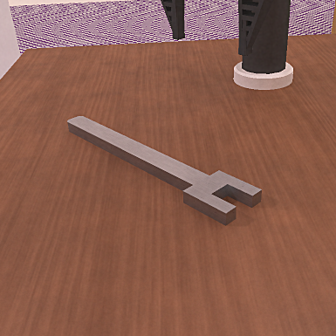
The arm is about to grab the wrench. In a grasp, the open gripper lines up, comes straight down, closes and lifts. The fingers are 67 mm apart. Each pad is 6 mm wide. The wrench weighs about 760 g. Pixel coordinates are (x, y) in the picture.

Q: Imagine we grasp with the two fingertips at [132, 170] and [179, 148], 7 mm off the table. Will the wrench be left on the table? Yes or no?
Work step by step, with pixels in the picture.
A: Way in: clear.
The fingers overlap it by 7 mm from their tips.
Width at the pads: 22 mm
Once gripped, the pads press on it head-on.
Weight: about 760 g
Center of mass: [152, 161], 2 mm horizontally from the middle of where it's gripped
The pads can hold that.
Answer: No
